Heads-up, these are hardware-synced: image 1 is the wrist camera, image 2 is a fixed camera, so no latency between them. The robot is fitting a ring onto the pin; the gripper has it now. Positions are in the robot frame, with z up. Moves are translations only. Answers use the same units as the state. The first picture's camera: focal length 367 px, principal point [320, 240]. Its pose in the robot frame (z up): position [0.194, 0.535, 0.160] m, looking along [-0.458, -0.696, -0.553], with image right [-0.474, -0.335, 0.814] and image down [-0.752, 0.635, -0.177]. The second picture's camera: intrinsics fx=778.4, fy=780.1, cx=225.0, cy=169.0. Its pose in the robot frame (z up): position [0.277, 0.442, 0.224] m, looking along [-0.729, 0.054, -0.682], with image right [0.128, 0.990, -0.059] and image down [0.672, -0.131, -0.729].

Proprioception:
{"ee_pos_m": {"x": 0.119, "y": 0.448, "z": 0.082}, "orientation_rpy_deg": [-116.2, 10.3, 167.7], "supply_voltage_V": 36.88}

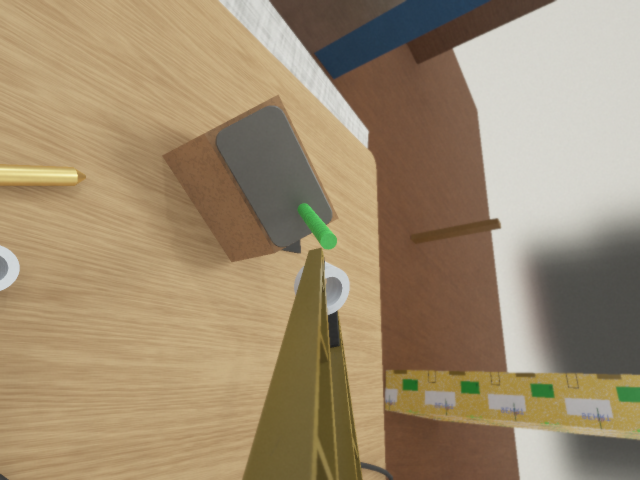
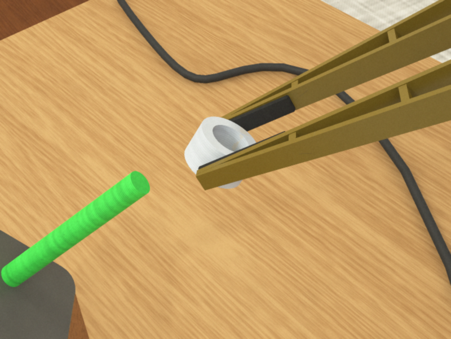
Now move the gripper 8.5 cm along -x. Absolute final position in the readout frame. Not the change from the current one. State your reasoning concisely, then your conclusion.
Now at {"x": 0.119, "y": 0.448, "z": 0.082}
Move by {"x": -0.085, "y": 0.000, "z": 0.000}
x: 0.119 - 0.085 = 0.034
y: 0.448 + 0.000 = 0.448
z: 0.082 + 0.000 = 0.082
Final answer: {"x": 0.034, "y": 0.448, "z": 0.082}
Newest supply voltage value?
36.88 V
